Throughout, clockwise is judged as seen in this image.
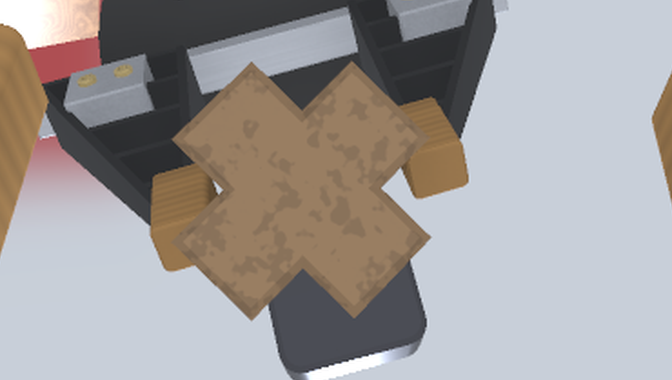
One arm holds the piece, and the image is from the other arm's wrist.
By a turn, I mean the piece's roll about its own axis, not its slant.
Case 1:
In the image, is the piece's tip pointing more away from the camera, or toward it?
toward

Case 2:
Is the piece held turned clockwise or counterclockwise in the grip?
counterclockwise

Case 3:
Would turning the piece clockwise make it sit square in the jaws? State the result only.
yes
